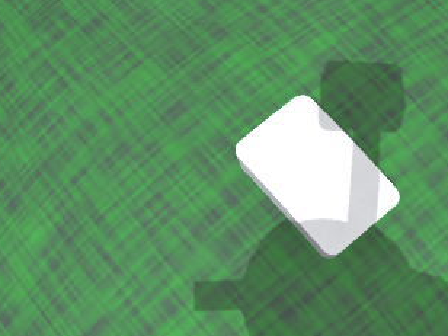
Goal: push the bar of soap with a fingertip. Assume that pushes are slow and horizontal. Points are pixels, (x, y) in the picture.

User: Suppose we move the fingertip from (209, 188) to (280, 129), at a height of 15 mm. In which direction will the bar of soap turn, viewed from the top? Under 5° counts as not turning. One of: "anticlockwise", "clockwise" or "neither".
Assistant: clockwise
